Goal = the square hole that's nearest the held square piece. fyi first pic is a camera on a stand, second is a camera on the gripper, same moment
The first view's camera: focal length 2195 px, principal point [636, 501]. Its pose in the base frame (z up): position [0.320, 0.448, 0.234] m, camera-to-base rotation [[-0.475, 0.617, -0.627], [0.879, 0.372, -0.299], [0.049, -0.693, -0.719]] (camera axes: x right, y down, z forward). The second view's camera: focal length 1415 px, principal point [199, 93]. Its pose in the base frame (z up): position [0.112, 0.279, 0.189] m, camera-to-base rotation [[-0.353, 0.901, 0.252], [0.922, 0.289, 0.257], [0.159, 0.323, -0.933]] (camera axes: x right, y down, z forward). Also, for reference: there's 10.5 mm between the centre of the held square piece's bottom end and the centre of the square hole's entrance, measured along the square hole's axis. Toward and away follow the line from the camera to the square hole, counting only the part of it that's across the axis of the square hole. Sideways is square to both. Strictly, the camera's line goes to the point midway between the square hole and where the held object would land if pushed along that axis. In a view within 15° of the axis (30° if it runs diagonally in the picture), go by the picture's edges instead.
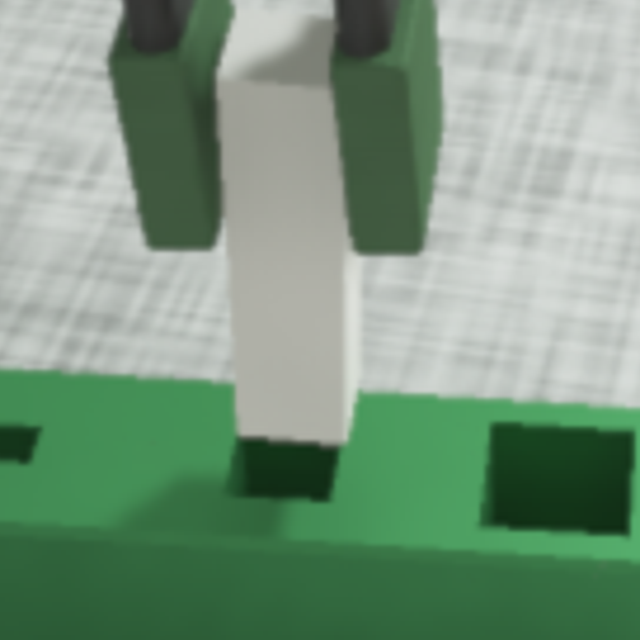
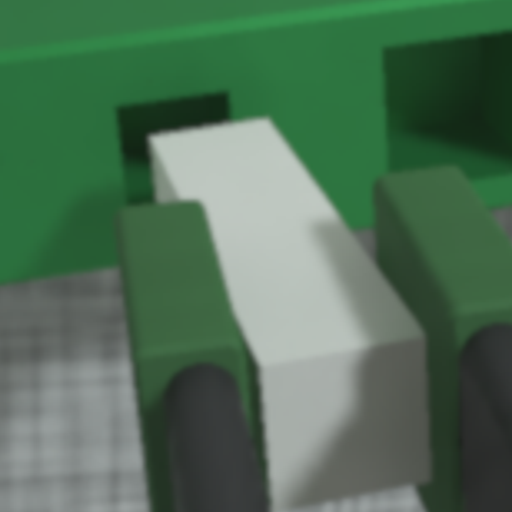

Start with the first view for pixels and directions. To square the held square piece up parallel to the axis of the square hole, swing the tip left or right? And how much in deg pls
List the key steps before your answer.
Tip at [300, 402]
50 mm back along its center line: [289, 63]
If it were straight, that would be at [271, 65]
The difference has a component of 17.8 px right
At about 9.32 px/mm, that's 17.8 / 9.32 = 1.9 mm
Its back end leans asin(1.9 / 50) = 2° that way, so its tip points left
Answer: Right, 2 degrees

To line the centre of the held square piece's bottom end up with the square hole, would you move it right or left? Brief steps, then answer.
Tip at [300, 402], square hole at [284, 460]
Gap along the axis ≈ 10.5 mm
Pushed straight in, it lands at [305, 462]
Its miss has a component of 20.1 px right
Scale that way ≈ 7.89 px/mm
Offset = 20.1 / 7.89 = 2.5 mm
Answer: Left

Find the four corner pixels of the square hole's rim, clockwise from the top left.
[240, 420], [344, 426], [330, 502], [222, 495]

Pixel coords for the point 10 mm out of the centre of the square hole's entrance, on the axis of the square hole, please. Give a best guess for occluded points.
[279, 403]

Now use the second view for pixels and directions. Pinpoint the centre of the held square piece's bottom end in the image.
[214, 182]

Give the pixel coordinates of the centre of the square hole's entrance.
[177, 151]

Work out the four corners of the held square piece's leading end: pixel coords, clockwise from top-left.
[150, 136], [267, 118], [275, 226], [162, 245]

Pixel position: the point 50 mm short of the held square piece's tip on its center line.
[341, 412]

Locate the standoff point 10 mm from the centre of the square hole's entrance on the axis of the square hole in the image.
[190, 183]

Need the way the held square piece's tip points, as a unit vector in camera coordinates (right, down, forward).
[-0.19, -0.31, 0.93]

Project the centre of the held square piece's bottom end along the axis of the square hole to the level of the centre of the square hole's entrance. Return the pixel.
[199, 149]
